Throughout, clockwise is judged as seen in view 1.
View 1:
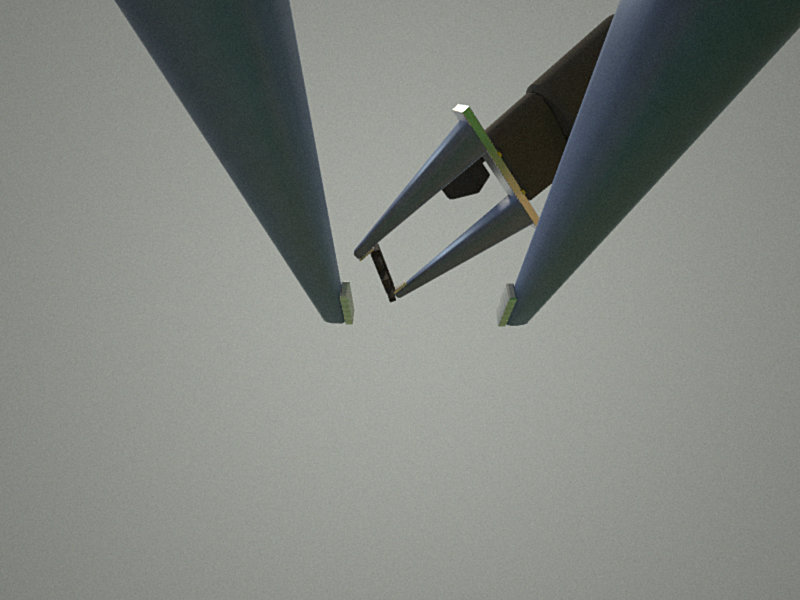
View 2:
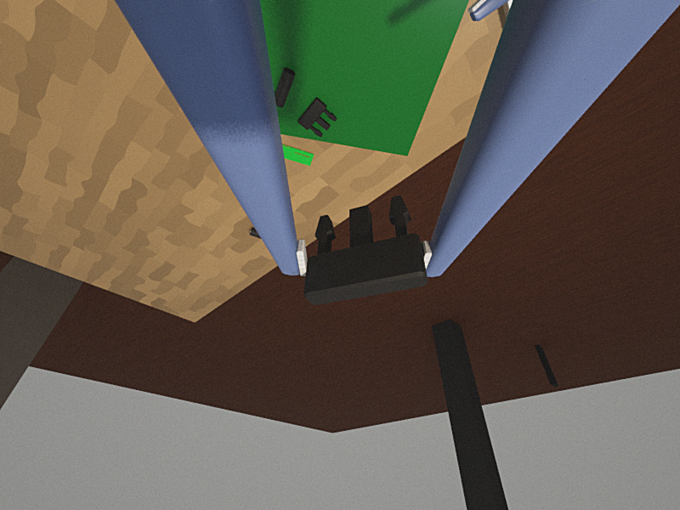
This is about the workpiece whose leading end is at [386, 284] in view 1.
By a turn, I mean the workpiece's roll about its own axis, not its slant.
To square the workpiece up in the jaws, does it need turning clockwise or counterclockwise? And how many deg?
counterclockwise, 21°
